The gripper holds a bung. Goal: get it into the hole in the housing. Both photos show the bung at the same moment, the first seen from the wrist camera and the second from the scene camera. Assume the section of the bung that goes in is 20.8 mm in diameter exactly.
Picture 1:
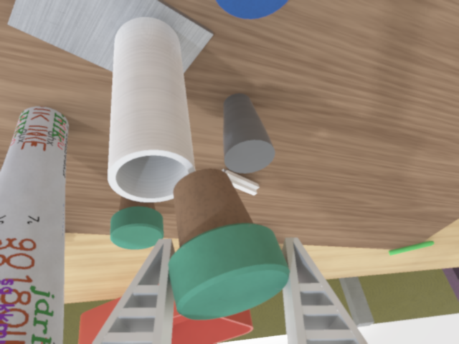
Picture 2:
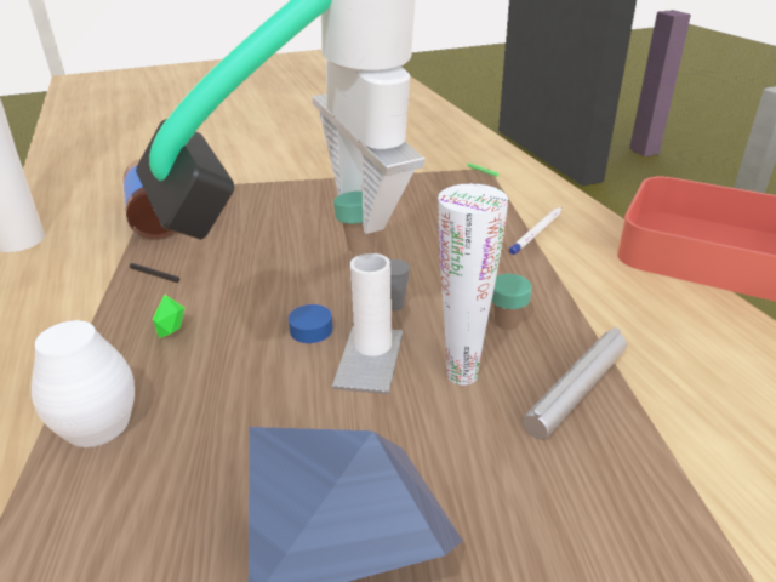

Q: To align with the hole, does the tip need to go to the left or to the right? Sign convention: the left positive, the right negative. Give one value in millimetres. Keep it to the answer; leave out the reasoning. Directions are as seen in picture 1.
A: +14.0
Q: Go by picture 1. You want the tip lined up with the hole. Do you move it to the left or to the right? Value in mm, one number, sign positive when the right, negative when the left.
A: -14.0
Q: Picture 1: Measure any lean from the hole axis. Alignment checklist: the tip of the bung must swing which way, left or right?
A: right
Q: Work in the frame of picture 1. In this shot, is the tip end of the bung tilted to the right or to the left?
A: It's tilted to the left.
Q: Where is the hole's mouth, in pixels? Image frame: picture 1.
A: [152, 178]
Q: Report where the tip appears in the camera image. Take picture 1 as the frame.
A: [201, 187]
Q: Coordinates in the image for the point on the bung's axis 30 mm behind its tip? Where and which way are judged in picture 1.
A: [231, 281]
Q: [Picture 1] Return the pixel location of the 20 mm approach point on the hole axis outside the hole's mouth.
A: [155, 238]
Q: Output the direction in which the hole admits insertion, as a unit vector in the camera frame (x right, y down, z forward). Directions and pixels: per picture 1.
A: [-0.15, -0.79, 0.59]
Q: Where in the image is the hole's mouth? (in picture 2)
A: [370, 263]
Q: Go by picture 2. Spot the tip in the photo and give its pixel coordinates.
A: [361, 247]
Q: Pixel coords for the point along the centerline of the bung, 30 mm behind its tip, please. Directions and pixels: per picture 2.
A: [356, 203]
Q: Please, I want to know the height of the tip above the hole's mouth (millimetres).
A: 4.6 mm
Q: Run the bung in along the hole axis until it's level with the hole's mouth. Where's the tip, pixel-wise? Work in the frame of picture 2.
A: [361, 253]
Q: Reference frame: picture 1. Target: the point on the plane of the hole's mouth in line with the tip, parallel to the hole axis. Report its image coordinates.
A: [200, 175]
